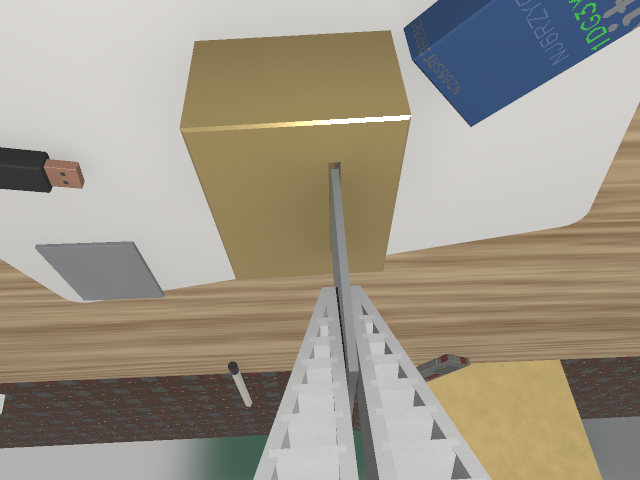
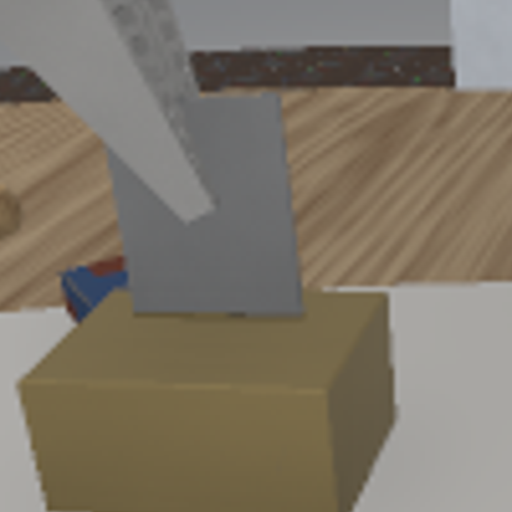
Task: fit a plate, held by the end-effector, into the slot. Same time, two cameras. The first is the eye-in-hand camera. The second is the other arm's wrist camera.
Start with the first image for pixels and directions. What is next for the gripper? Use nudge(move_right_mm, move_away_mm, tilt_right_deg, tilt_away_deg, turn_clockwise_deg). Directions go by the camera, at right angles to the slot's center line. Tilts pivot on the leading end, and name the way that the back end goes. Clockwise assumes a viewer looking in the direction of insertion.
nudge(0.0, -0.4, 0, 0, 0)
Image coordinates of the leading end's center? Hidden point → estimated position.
[334, 217]
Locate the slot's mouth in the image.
[334, 213]
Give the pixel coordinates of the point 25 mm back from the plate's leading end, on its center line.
[340, 280]
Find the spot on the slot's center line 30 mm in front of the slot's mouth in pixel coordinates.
[341, 290]
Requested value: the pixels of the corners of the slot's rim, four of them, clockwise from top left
[328, 162], [340, 162], [339, 252], [329, 253]
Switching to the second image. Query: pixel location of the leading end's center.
[217, 312]
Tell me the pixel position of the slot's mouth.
[216, 316]
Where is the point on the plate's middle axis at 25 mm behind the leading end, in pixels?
[205, 228]
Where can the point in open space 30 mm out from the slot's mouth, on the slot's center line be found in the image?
[202, 215]
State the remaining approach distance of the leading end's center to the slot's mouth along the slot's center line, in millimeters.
1 mm
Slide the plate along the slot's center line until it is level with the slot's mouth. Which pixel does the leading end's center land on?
[217, 316]
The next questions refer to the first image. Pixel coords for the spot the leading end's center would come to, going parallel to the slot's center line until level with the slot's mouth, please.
[334, 214]
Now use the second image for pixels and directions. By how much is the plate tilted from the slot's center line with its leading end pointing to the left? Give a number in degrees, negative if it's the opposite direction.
0
